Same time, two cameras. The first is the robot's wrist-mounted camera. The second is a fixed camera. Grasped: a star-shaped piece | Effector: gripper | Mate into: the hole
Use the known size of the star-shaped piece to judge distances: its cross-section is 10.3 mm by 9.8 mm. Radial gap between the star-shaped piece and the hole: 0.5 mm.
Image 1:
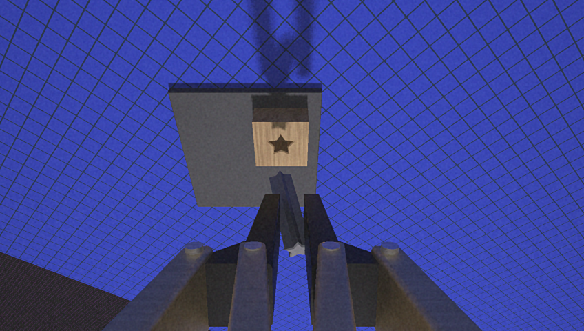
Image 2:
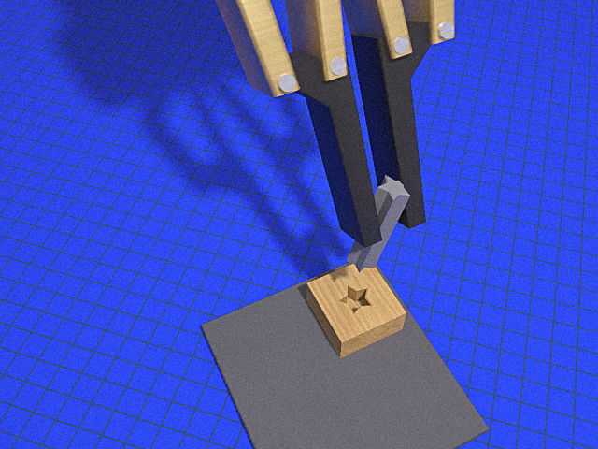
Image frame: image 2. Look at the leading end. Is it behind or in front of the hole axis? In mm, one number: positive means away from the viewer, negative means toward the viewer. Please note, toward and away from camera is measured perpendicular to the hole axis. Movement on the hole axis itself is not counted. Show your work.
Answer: Image 2: leading end at (360, 261), hole at (355, 297)
Image 1: leading end at (279, 177), hole at (281, 145)
Let g be the gap along the axis, d the offset away from image 2's camera, and s the offset to the right in image 2
s ≈ 0.0 mm
In image 2 it looks 12.9 mm out along the axis: 0.51 g + 0.86 d = 12.9
In image 1 it looks 15.1 mm out along the axis: 0.6 g - 0.67 d + 0.42 s = 15.1
Solving: g = 25.2 mm, d = 0.0 mm
So: 0.0

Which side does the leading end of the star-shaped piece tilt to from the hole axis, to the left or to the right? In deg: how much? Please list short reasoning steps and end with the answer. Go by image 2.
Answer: Leading end at (360, 261)
30 mm back along its center line: (385, 207)
If it were straight, that would be at (366, 208)
The difference has a component of 18.6 px to the right
At about 3.17 px/mm, that's 18.6 / 3.17 = 5.9 mm
Its back end leans asin(5.9 / 30) = 11° that way, so its leading end points to the left
So: 11° left

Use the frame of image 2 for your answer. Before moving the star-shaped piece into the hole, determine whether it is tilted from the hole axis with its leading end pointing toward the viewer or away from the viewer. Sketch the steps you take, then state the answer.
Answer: Leading end at (360, 261)
30 mm back along its center line: (385, 207)
If it were straight, that would be at (366, 208)
The difference has a component of 5.1 px away from the viewer
At about 2.45 px/mm, that's 5.1 / 2.45 = 2.1 mm
Its back end leans asin(2.1 / 30) = 4° that way, so its leading end points toward the viewer
So: toward
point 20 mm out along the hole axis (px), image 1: (280, 170)
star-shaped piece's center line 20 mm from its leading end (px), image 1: (288, 211)
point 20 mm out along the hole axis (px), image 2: (359, 269)
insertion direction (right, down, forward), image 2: [0.01, 0.61, 0.80]
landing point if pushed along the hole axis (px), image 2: (355, 297)
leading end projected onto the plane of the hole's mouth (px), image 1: (281, 145)

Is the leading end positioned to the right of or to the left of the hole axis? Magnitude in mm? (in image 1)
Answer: 0.1 mm right
